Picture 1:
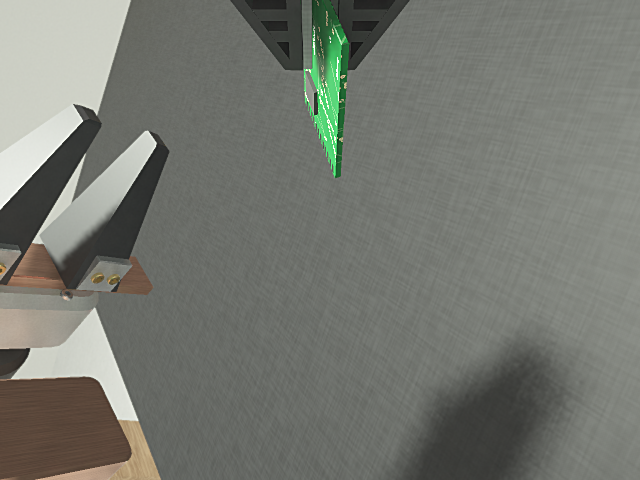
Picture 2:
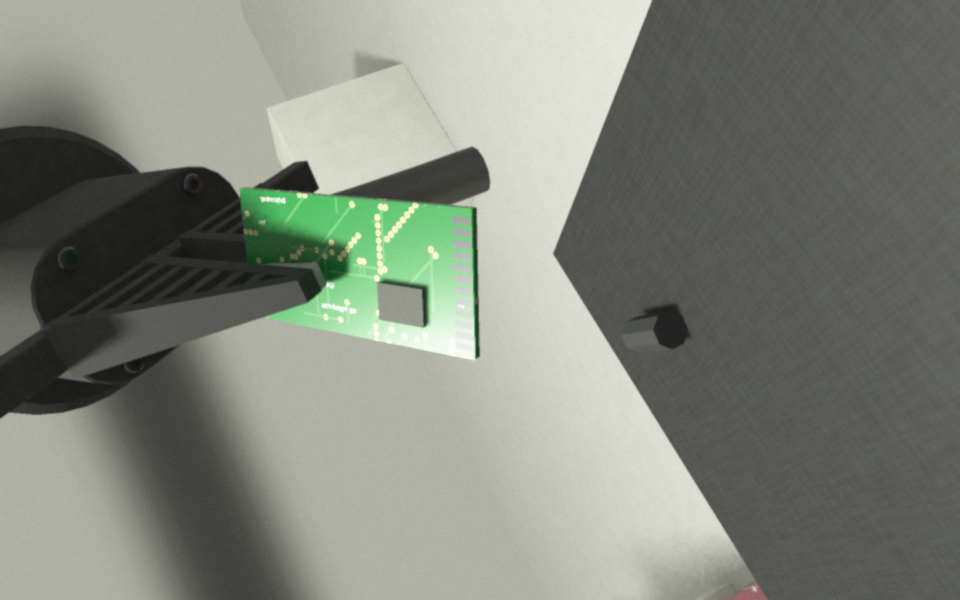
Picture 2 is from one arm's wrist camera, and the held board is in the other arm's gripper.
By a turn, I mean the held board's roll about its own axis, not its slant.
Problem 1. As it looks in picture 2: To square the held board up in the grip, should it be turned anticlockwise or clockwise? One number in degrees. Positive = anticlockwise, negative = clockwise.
19
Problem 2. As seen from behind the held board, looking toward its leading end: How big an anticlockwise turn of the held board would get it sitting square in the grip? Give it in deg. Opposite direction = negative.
-19
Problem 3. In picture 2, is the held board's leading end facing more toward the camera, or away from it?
Toward
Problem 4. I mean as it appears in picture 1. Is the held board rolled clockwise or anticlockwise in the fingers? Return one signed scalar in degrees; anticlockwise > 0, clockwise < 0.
19
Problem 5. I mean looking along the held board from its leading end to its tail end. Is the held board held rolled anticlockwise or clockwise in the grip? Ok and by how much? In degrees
Clockwise, 19°
